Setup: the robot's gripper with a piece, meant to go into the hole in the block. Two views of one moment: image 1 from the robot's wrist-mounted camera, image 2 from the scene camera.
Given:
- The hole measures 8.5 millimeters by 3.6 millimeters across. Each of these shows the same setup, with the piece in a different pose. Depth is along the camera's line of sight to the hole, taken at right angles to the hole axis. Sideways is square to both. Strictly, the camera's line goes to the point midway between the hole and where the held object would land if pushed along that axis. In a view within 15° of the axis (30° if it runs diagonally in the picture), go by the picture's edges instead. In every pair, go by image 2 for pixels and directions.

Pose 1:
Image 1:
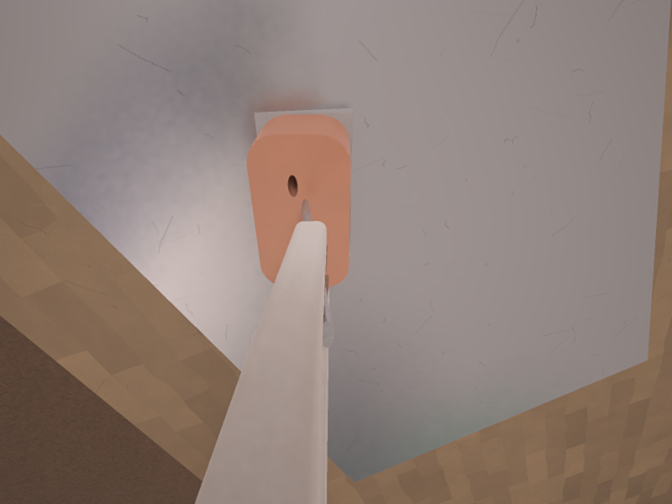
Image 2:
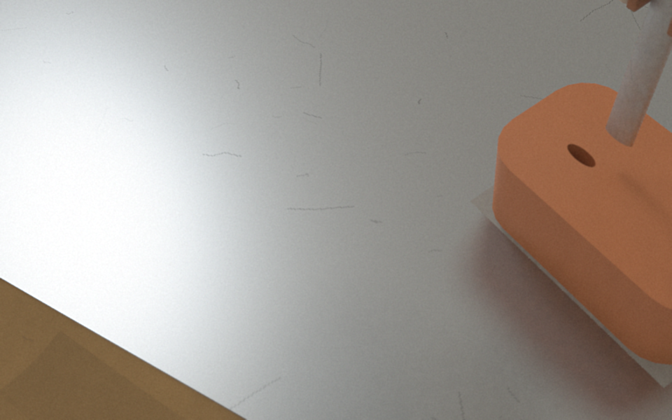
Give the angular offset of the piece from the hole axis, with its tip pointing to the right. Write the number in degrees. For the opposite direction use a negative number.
-4
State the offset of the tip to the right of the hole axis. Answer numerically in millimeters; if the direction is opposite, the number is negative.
7.1
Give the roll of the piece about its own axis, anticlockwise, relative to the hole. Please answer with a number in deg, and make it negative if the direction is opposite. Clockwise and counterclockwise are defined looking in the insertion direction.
-1
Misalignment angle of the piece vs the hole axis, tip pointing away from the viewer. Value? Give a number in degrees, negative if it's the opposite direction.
-8
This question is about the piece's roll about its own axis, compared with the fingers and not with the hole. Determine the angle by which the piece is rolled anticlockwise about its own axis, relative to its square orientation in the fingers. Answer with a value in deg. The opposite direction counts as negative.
-2
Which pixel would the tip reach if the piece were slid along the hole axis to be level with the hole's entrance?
(613, 158)
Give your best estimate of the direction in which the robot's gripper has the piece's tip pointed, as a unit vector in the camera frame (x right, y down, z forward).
[-0.02, 0.65, 0.76]
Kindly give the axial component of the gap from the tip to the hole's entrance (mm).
8.1 mm

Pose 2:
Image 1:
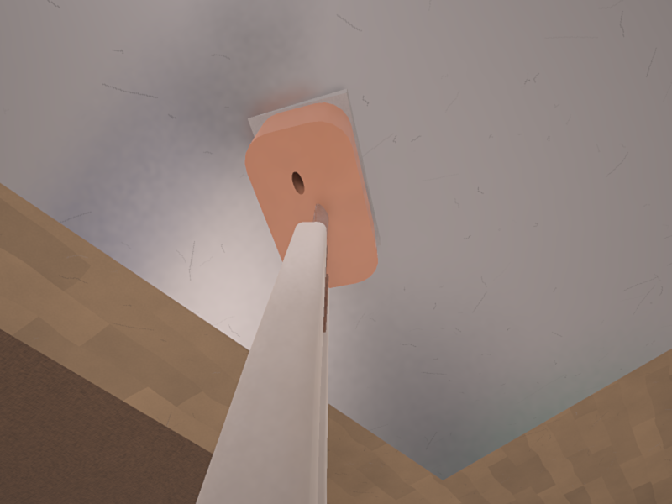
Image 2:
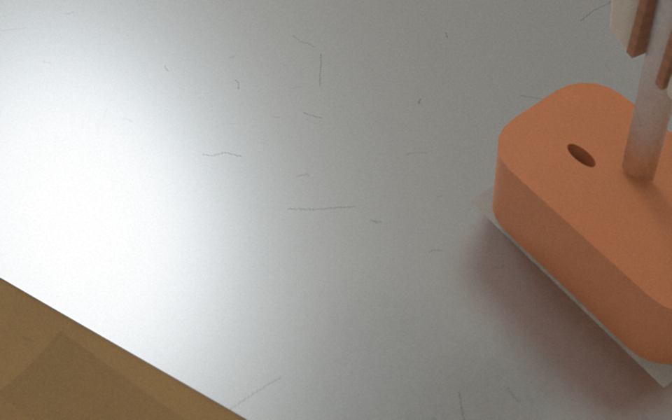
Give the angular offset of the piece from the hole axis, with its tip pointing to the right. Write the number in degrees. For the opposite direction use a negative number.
3
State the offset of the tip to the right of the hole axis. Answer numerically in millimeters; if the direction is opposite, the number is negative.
13.0
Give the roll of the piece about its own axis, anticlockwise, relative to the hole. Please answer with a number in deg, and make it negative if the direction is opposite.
15
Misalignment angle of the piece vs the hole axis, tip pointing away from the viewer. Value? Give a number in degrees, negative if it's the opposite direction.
-2
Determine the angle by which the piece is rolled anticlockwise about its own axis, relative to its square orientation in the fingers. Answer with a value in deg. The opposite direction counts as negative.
28
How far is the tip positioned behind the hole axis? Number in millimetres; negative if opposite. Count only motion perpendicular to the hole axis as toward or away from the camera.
-2.2
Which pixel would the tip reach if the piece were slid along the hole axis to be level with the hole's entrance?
(636, 175)
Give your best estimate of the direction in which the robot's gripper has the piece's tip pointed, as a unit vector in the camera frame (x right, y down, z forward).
[0.13, 0.59, 0.79]
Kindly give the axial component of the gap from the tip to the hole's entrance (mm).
1.3 mm

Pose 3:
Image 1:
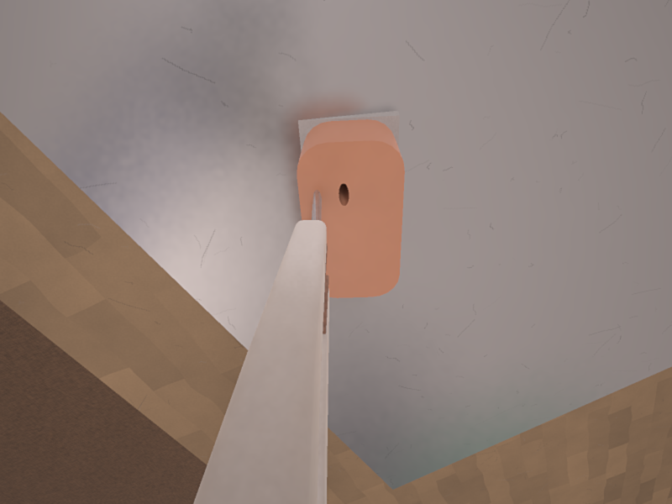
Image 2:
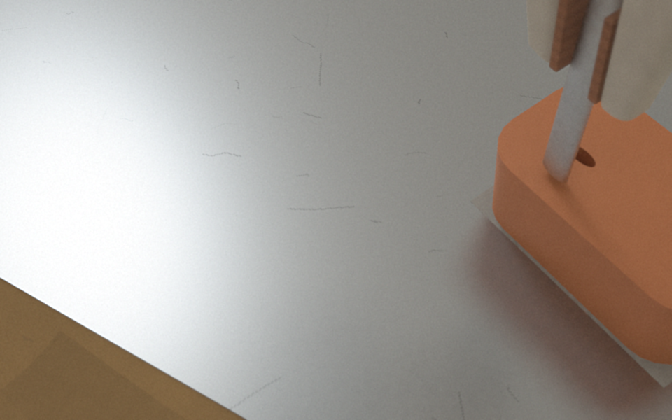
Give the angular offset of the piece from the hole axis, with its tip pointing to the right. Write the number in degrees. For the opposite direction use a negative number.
-4
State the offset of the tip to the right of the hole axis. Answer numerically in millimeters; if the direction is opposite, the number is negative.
-5.1
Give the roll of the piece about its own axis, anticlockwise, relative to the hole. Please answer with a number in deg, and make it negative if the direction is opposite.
-2
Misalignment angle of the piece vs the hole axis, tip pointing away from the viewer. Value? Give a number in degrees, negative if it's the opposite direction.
1
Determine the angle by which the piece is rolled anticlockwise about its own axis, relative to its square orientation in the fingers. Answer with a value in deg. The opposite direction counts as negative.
0
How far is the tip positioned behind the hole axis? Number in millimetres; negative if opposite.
-7.6
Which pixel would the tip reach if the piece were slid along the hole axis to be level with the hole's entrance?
(554, 176)
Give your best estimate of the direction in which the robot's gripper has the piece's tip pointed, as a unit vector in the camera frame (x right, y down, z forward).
[0.04, 0.53, 0.84]
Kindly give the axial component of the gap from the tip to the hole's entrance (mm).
2.2 mm

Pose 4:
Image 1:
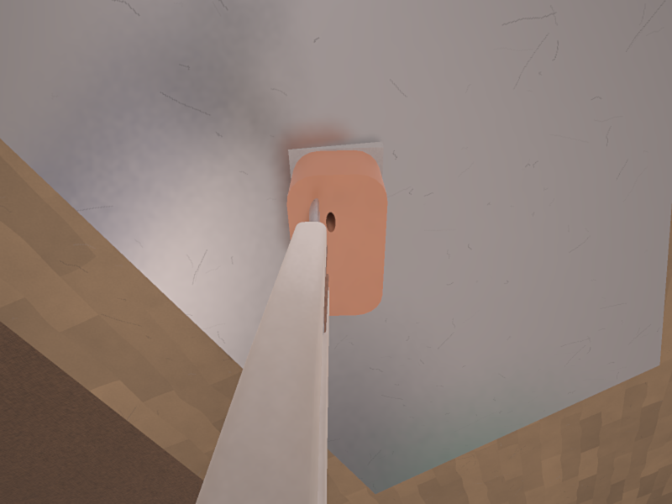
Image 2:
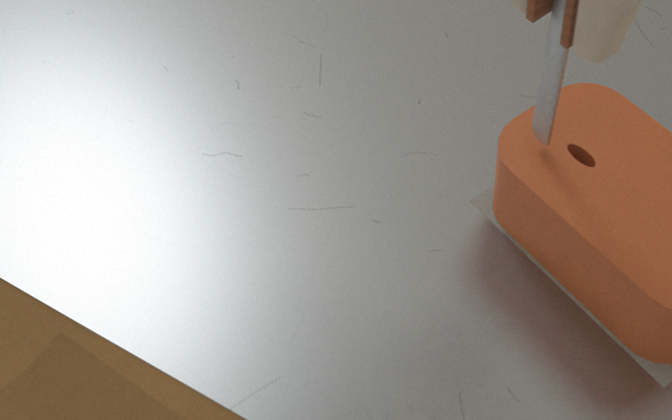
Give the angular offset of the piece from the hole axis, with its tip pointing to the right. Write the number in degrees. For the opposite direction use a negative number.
-1
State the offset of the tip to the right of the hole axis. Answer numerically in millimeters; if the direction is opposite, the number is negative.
-10.0
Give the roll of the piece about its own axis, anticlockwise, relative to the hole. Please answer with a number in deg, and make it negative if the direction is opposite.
-18
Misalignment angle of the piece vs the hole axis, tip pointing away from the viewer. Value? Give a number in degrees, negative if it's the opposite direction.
-2
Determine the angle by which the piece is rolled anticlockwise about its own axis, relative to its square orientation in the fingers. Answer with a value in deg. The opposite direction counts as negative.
-18
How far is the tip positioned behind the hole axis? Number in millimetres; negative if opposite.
0.7
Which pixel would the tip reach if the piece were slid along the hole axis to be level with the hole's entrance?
(538, 146)
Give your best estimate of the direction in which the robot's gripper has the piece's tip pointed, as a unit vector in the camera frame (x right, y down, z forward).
[0.07, 0.59, 0.81]
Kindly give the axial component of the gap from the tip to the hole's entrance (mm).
4.7 mm

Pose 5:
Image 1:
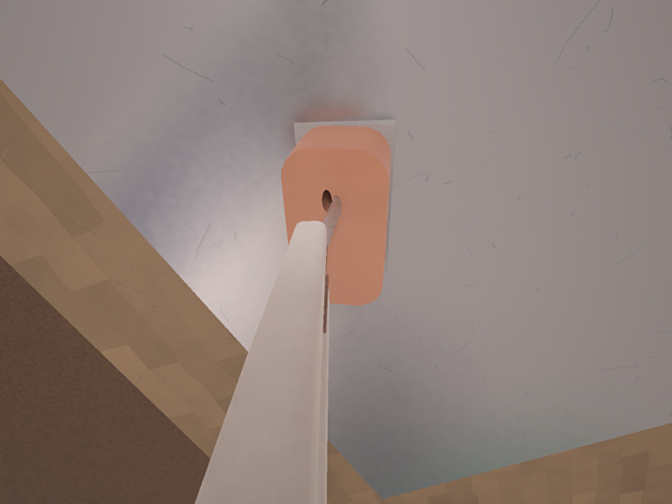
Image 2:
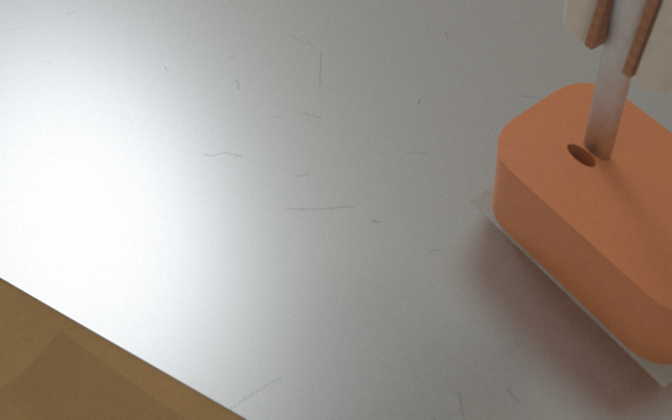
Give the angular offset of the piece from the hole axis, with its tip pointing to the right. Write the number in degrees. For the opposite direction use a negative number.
0
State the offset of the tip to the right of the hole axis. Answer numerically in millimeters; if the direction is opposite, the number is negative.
3.2
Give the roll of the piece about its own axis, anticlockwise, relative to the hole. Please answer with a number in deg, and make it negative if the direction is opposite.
4
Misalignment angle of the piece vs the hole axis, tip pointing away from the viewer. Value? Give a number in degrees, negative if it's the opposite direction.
2
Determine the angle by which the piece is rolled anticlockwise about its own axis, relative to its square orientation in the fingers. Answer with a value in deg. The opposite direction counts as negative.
4
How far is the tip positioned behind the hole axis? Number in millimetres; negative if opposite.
2.2
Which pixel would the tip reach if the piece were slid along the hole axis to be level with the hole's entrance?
(596, 151)
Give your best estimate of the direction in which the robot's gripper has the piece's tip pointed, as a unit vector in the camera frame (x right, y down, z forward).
[0.12, 0.53, 0.84]
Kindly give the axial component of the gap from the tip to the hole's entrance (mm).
0.2 mm

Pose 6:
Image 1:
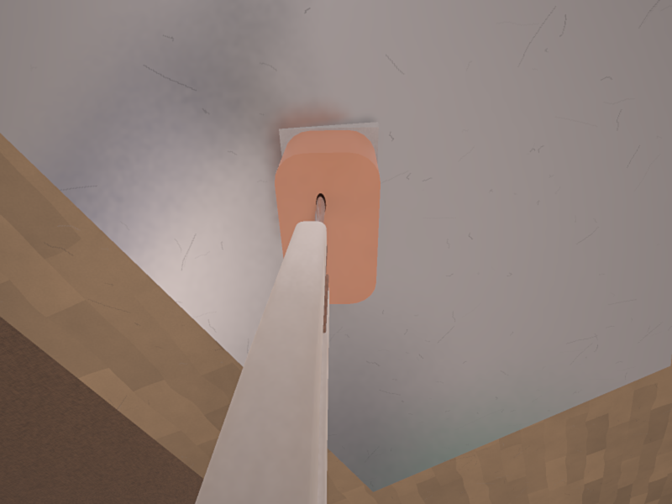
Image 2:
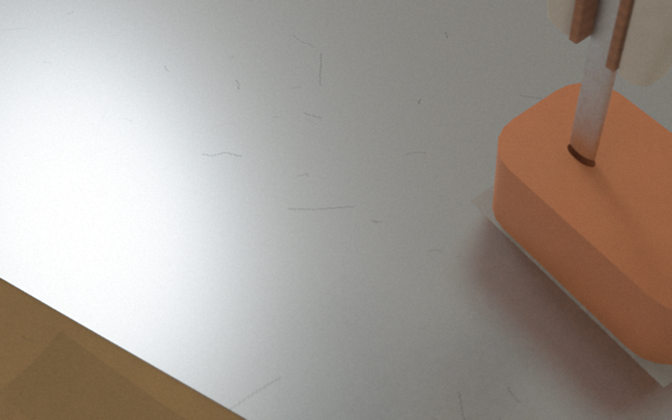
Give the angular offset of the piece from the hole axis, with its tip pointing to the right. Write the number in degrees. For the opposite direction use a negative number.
0
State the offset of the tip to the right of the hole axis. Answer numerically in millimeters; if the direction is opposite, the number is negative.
0.0
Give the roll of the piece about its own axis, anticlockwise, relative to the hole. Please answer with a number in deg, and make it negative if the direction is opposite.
0
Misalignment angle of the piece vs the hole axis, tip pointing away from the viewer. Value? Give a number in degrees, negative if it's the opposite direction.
0
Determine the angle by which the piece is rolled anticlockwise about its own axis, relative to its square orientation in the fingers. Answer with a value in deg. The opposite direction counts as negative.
0
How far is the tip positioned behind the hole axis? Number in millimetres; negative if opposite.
0.0
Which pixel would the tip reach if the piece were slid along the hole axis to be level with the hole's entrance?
(581, 155)
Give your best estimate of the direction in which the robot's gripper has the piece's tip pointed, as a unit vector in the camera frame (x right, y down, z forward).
[0.10, 0.56, 0.82]
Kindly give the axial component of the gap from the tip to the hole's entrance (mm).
2.3 mm
